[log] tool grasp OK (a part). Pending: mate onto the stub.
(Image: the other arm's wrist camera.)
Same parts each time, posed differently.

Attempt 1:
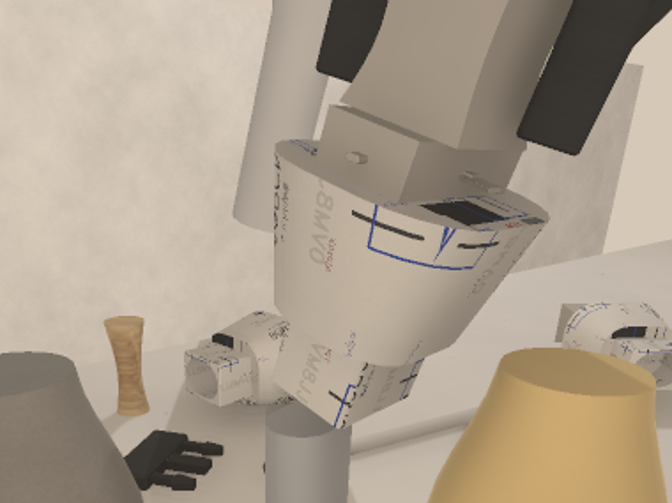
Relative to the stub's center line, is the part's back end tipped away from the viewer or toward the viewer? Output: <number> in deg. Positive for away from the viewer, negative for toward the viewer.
-10

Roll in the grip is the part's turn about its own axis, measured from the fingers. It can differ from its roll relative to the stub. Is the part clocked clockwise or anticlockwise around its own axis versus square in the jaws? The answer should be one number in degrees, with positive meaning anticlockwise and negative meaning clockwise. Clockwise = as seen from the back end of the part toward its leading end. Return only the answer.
-19

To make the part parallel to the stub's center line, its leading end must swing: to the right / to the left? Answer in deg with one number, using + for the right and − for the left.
+14
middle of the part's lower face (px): [341, 388]
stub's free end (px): [309, 417]
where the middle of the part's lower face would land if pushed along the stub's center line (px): [339, 421]

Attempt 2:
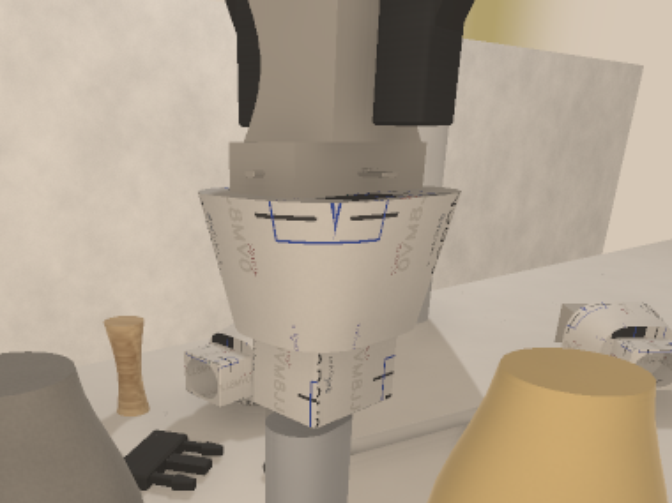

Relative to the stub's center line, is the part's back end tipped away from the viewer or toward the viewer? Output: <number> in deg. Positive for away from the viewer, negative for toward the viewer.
0

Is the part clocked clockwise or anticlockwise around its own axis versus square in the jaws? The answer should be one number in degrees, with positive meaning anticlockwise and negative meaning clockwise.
-6

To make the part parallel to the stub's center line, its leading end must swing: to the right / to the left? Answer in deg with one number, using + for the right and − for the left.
0
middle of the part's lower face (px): [323, 399]
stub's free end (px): [309, 417]
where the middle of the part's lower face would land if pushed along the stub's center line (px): [322, 412]

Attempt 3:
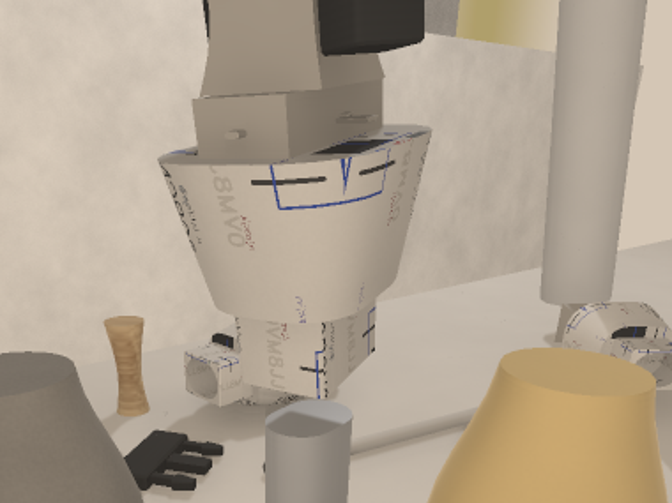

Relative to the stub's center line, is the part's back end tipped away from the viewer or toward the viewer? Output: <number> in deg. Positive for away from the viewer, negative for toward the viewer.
-6

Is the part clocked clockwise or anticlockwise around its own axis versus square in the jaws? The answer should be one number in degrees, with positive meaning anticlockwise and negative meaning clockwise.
+29

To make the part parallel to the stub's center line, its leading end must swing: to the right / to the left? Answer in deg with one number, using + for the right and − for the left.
-4
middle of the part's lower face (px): [311, 365]
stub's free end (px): [309, 417]
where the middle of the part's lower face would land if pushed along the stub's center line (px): [309, 417]

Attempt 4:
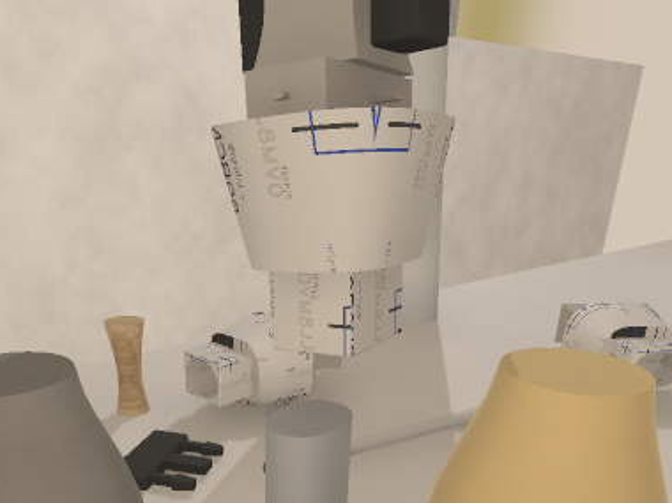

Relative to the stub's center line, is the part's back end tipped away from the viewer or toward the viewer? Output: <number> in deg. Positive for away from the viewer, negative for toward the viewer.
+4

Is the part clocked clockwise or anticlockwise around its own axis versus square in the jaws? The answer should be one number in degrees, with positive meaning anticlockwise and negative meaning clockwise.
+7

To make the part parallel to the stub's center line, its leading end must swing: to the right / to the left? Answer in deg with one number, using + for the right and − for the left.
-3
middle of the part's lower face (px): [339, 340]
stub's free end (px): [309, 417]
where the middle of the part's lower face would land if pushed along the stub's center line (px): [336, 401]

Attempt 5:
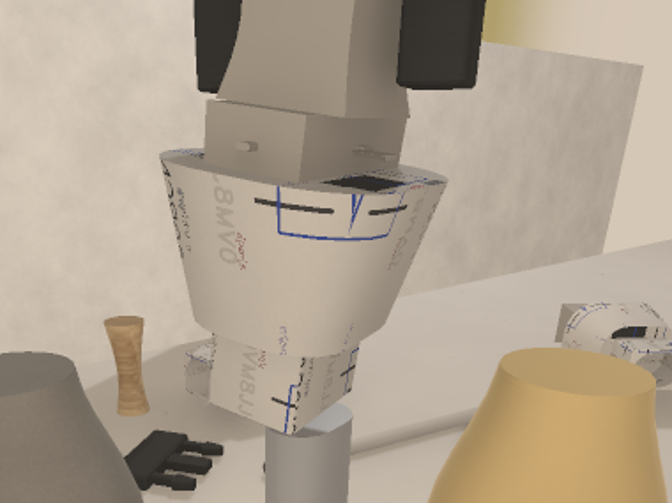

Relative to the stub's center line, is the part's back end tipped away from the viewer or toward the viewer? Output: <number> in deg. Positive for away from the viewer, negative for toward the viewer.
-5

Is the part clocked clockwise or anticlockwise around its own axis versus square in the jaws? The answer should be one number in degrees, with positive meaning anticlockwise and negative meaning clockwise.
-7

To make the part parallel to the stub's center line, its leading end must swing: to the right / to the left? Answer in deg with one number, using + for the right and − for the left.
+6
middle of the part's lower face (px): [282, 395]
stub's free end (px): [309, 417]
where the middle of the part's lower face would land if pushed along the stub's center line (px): [282, 433]

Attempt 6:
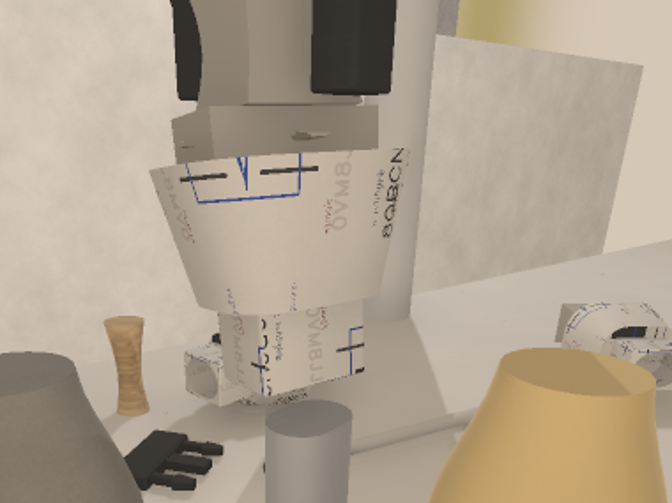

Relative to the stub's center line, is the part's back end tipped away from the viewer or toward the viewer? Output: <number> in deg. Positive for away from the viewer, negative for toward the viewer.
+4

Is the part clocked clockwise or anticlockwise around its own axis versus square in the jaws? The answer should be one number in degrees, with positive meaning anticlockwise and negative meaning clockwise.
-18

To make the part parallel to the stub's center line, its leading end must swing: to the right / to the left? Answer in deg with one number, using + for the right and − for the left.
-5
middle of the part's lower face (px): [293, 374]
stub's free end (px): [309, 417]
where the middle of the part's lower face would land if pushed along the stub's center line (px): [293, 410]

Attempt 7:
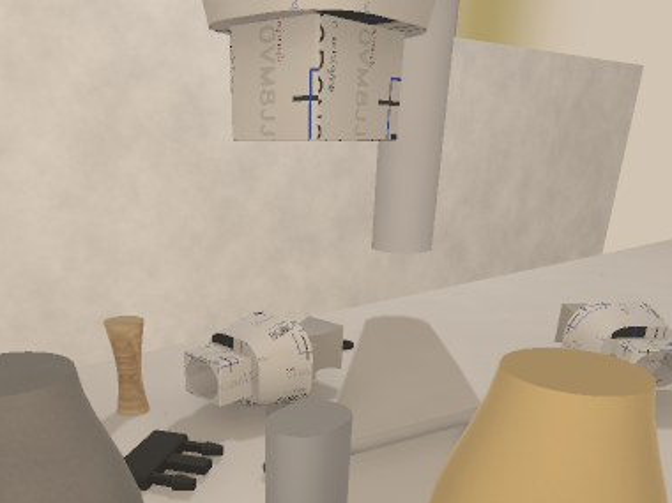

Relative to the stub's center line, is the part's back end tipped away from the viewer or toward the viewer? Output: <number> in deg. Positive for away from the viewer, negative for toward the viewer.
0

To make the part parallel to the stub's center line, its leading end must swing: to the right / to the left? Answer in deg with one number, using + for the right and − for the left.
0
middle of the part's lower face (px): [316, 140]
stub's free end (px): [309, 417]
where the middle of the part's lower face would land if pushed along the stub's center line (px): [309, 417]

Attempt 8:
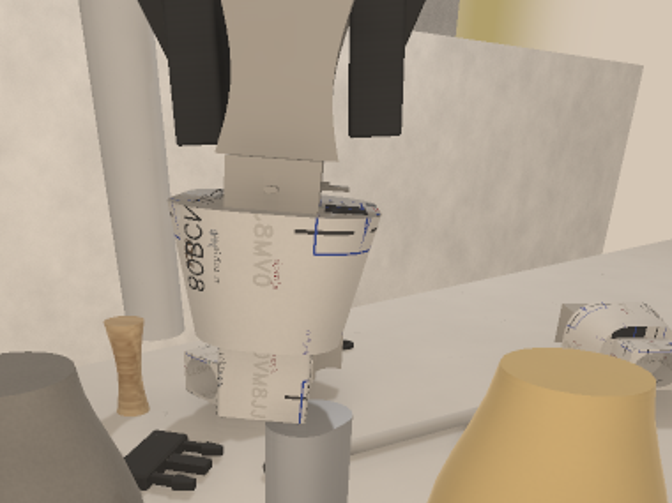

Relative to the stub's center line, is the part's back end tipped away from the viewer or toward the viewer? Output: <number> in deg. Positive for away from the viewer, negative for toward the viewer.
0

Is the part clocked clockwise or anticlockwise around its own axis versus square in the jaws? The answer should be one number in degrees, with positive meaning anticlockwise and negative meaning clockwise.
+4

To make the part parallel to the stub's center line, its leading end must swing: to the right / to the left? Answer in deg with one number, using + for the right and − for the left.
+4
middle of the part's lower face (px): [266, 398]
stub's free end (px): [309, 417]
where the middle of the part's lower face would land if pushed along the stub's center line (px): [266, 401]
